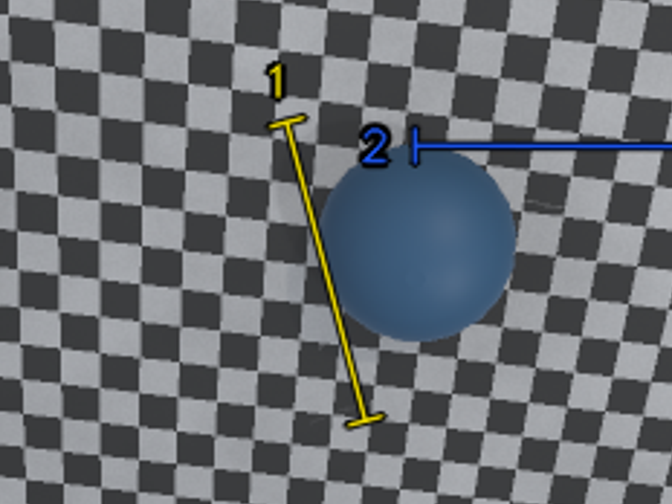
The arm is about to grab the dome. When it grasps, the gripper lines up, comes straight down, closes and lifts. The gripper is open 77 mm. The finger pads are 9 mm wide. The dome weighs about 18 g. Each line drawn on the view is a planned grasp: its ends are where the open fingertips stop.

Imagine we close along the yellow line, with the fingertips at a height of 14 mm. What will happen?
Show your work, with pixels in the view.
Open fingertips: (286, 122) and (365, 420)
Way in: clear.
The fingers overlap it by 3 mm from their tips.
They meet a corner or a slope.
That's too steep for friction to hold.
Answer: It slips out as the fingers close.
